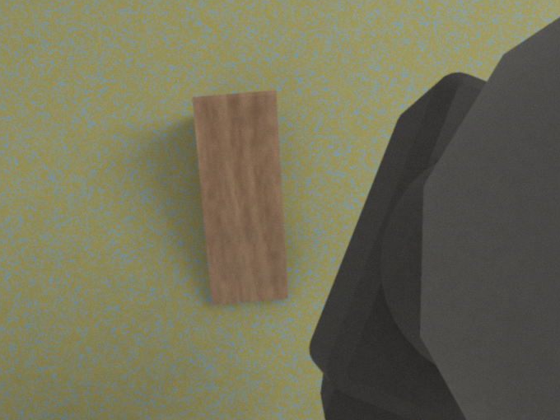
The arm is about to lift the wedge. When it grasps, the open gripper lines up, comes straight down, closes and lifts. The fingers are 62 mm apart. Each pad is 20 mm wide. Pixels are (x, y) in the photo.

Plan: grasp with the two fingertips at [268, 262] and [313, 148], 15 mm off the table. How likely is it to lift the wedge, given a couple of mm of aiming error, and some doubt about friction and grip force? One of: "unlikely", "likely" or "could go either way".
unlikely
